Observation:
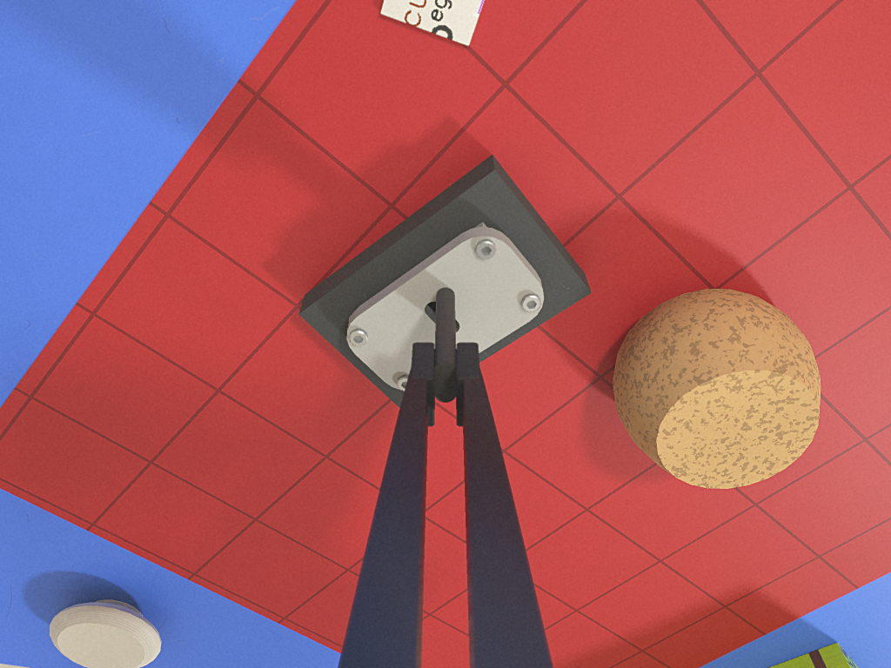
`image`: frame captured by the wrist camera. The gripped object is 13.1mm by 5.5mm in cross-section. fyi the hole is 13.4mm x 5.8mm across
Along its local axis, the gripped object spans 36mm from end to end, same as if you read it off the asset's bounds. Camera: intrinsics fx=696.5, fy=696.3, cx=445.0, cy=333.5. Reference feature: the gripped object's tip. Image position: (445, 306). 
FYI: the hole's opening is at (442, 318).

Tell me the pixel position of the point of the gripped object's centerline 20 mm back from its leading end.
(445, 345)
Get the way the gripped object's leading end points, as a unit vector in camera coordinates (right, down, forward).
[0.00, -0.56, 0.83]
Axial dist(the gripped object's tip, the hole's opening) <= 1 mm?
yes
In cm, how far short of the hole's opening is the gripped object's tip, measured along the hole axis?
0.01 cm
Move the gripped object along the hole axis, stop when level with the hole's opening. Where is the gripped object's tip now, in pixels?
(445, 306)
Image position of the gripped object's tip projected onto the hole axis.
(442, 318)
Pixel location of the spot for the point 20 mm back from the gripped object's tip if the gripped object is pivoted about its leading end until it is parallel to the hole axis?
(445, 345)
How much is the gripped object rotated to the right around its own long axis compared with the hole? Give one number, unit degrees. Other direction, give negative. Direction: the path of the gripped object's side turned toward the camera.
+38
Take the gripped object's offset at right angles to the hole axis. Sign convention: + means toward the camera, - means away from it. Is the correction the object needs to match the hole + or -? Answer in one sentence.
The correction is -.
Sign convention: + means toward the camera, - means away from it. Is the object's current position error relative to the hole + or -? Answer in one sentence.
The error is +.
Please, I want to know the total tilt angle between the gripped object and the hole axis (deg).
0
